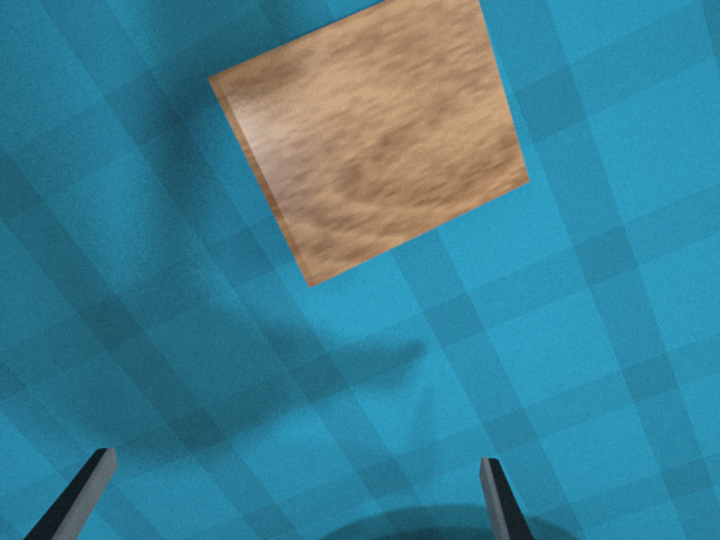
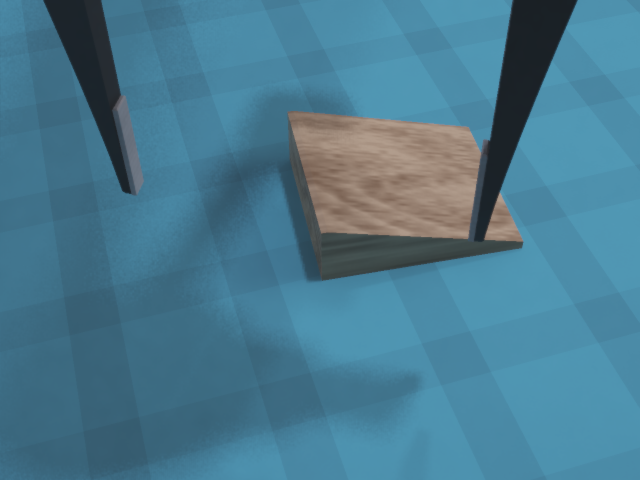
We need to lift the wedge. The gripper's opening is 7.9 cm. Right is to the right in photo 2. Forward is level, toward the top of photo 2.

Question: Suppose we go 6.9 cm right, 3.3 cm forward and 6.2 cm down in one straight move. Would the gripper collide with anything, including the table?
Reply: Yes
